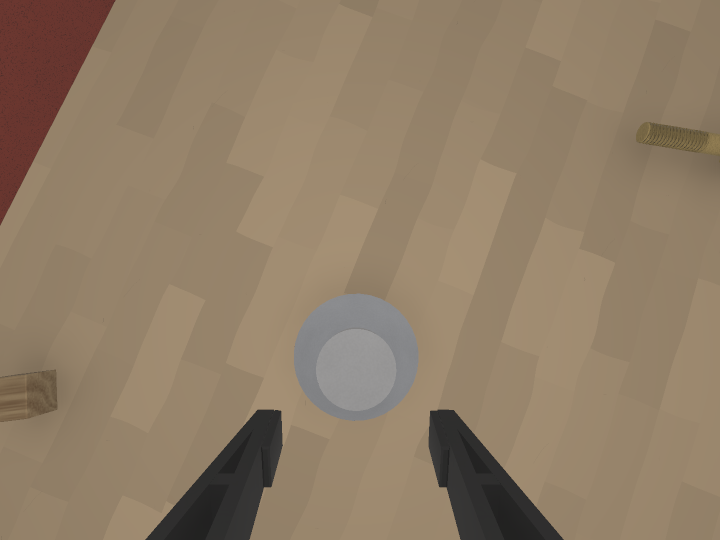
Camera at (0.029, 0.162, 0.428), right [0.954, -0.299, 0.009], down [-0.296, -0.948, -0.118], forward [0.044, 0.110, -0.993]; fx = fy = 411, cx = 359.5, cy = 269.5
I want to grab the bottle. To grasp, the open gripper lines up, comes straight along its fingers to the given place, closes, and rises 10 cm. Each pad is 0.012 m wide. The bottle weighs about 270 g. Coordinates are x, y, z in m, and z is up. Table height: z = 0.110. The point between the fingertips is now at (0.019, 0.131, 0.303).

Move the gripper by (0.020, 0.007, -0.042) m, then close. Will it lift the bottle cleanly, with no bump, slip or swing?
No

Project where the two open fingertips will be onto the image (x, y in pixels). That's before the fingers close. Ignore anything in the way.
(343, 366) and (450, 366)

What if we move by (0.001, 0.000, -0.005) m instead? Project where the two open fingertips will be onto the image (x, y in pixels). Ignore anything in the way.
(287, 422) and (428, 422)

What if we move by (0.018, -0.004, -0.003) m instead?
(344, 418) and (486, 419)

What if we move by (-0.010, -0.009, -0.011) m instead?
(265, 458) and (401, 458)

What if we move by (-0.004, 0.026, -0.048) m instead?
(276, 339) and (379, 339)

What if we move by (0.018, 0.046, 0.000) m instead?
(296, 260) and (435, 261)

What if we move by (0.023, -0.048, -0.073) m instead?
(387, 473) and (480, 473)

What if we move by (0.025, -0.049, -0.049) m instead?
(397, 496) and (504, 496)
